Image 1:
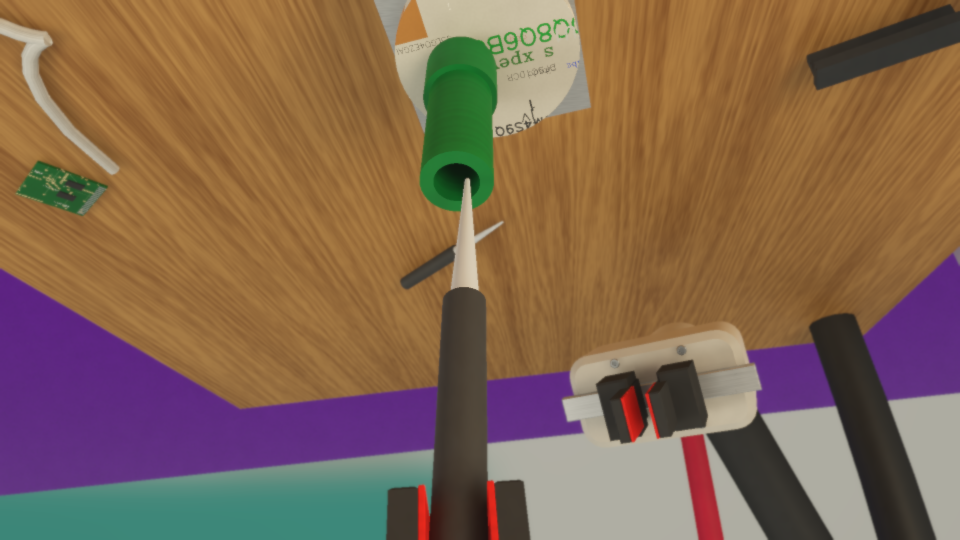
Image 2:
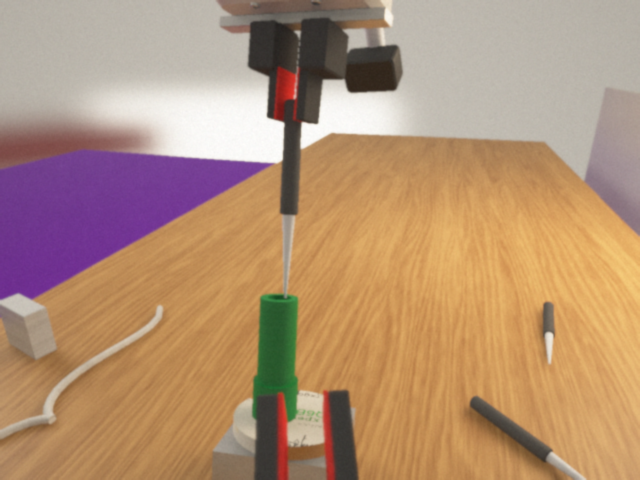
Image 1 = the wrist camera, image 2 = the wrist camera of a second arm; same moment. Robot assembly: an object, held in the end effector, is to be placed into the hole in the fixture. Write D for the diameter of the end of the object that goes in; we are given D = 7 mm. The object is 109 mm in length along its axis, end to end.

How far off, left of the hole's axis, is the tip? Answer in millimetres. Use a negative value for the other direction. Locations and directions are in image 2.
-3
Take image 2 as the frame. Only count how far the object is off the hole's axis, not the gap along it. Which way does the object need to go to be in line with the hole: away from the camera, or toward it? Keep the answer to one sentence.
It needs to go away from the camera.
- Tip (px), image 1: (467, 180)
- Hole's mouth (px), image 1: (456, 182)
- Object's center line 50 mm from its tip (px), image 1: (464, 308)
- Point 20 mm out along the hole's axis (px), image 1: (454, 227)
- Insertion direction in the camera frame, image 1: [0.00, -0.70, 0.71]
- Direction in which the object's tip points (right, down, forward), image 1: [0.00, -0.70, 0.71]
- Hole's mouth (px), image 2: (279, 297)
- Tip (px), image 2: (285, 297)
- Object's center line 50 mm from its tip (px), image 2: (289, 209)
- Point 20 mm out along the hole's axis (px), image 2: (280, 262)
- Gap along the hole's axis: 0 mm
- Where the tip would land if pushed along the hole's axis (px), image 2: (285, 297)
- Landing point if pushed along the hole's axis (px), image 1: (467, 179)
